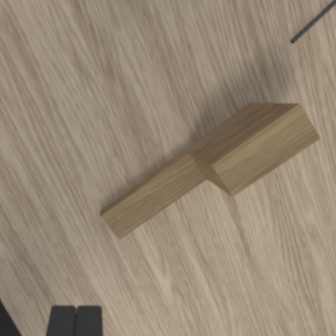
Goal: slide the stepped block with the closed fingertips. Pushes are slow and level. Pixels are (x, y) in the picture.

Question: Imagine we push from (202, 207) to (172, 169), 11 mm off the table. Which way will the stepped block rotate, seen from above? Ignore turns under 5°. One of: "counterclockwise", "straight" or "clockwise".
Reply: clockwise
